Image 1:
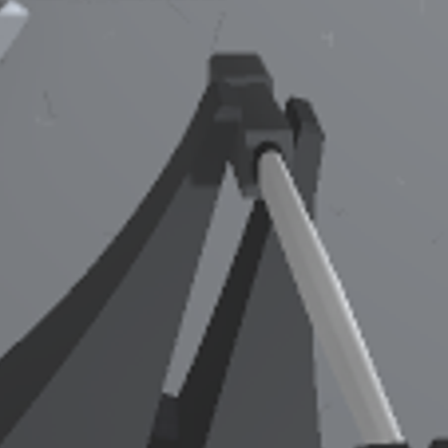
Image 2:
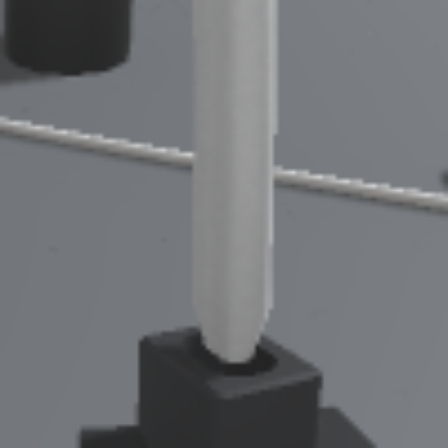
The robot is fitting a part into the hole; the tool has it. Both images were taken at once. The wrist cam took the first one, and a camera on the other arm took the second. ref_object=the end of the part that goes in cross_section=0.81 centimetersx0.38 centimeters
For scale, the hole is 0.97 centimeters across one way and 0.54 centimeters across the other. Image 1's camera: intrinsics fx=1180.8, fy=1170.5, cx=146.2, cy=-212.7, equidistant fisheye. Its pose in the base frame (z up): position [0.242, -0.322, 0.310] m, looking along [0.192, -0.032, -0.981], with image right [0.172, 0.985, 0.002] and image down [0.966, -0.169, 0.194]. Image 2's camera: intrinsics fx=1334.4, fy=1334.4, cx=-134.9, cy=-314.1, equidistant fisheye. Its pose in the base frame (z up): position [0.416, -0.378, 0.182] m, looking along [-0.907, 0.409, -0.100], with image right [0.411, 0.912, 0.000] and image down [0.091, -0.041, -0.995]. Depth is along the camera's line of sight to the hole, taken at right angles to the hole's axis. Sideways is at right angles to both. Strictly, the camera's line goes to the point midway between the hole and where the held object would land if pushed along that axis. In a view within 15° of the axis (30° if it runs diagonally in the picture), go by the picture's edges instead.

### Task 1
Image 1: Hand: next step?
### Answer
It's lined up and straight, so slide it straight in.
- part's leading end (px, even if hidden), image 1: (267, 165)
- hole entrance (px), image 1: (267, 165)
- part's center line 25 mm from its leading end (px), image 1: (287, 212)
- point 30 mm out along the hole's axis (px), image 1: (291, 222)
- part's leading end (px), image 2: (228, 351)
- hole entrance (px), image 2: (228, 352)
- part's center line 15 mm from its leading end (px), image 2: (232, 164)
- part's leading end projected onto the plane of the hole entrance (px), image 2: (228, 352)
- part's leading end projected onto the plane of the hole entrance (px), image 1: (267, 165)
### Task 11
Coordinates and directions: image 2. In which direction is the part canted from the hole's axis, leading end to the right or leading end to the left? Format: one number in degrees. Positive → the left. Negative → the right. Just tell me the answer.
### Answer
0
